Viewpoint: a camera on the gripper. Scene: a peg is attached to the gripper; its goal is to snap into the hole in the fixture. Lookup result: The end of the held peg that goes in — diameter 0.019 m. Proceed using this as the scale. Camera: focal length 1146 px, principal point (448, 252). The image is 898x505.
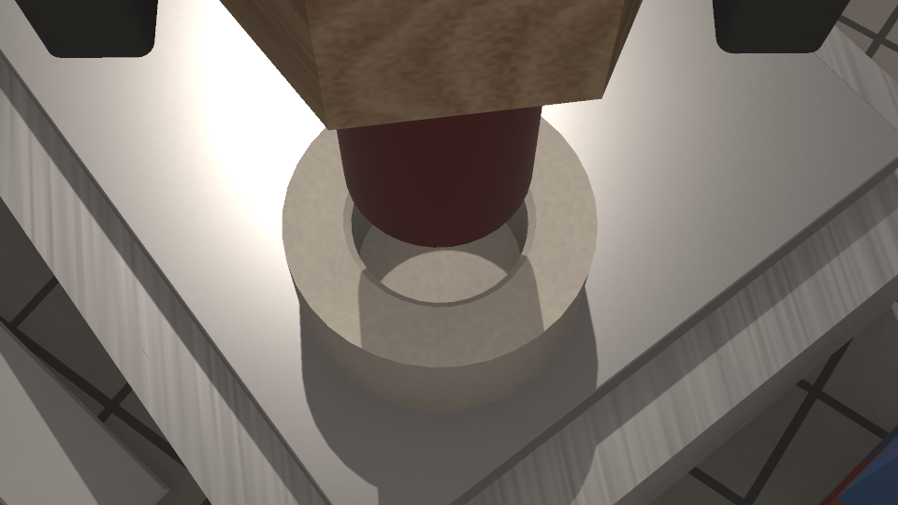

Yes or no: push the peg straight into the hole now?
Yes. It's lined up and straight, so guide it straight in.
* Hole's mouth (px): (439, 217)
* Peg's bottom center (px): (438, 161)
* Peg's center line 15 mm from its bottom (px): (437, 78)
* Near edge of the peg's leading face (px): (438, 247)
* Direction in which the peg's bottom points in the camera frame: [0.00, 0.41, 0.91]
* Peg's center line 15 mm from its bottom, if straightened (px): (437, 78)
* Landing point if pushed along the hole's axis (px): (438, 217)
